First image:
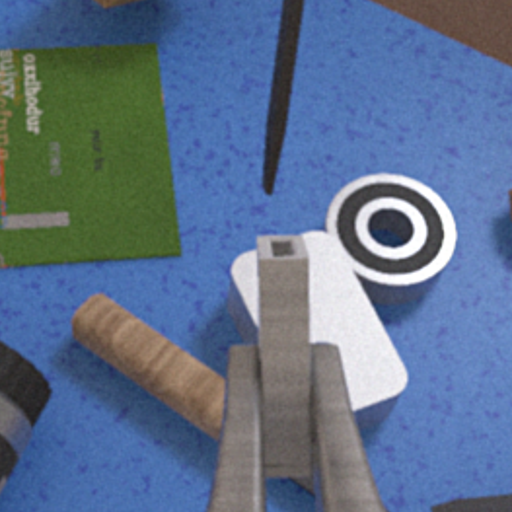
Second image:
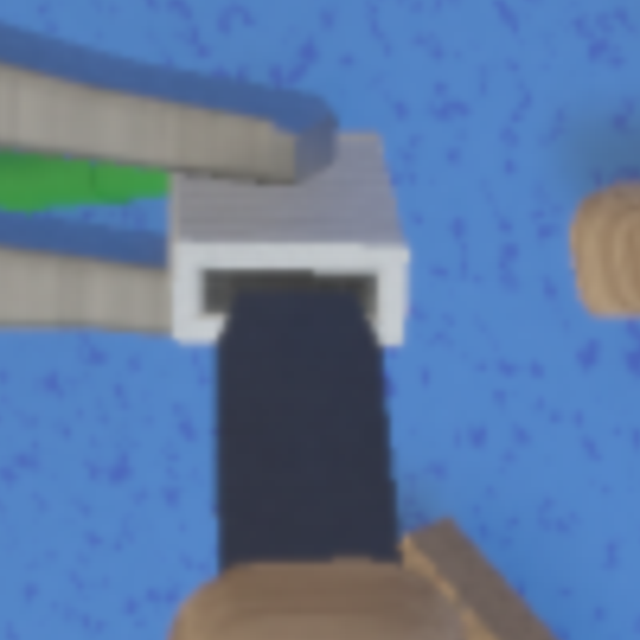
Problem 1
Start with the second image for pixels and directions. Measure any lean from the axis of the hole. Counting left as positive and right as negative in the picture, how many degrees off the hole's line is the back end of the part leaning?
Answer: 2.2°
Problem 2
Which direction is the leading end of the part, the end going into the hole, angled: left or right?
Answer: right
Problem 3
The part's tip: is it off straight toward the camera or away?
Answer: Toward, by 8.5°.
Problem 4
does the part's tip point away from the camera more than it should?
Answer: no
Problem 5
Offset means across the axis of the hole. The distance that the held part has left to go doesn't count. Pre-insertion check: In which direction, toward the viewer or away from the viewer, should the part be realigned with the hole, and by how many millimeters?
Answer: Away from the viewer, 1.9 mm
